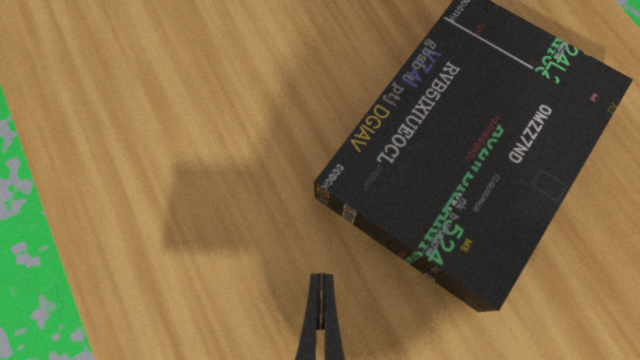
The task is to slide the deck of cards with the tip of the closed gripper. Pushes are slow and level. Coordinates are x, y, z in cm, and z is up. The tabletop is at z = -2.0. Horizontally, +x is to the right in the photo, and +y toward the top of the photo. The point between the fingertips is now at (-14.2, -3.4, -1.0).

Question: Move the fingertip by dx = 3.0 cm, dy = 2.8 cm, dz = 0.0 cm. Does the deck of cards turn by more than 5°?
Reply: No.
